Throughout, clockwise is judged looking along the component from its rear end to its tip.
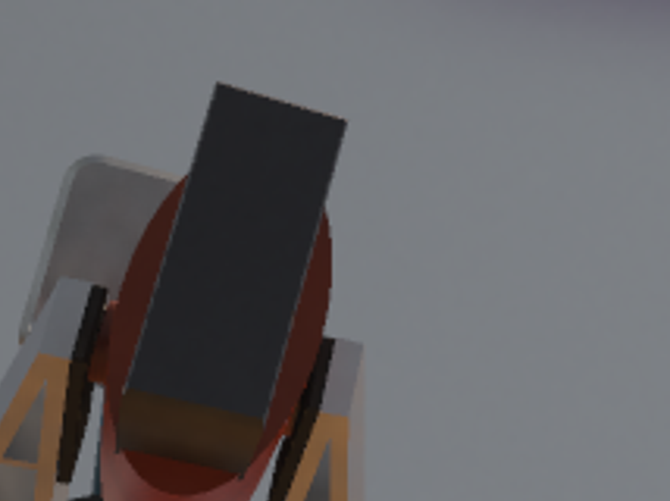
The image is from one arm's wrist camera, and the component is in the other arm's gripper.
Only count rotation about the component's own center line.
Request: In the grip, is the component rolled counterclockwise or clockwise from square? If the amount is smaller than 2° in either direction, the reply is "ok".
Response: ok
